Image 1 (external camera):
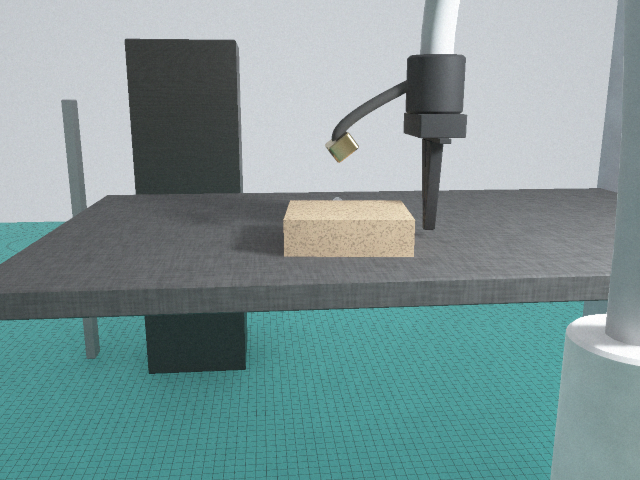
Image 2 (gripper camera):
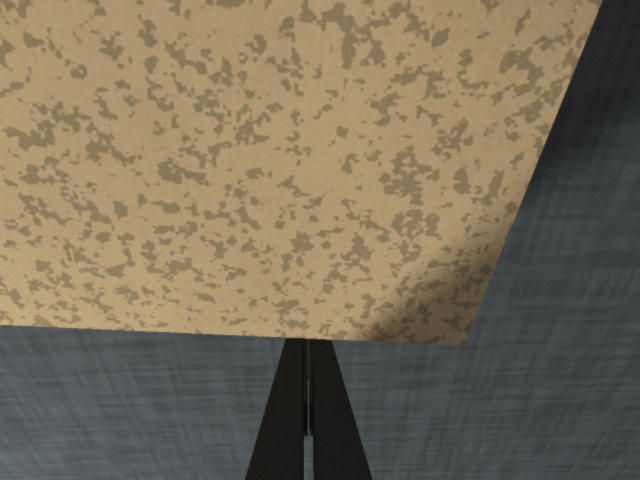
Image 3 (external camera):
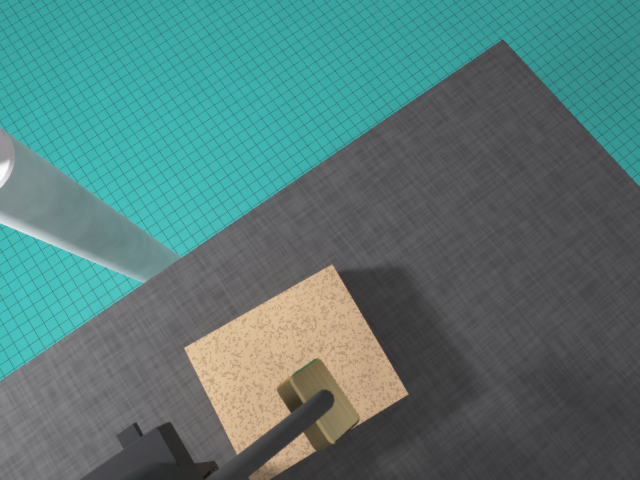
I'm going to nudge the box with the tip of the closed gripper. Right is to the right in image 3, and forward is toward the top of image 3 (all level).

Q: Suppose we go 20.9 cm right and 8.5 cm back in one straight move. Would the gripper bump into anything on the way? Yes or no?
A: Yes
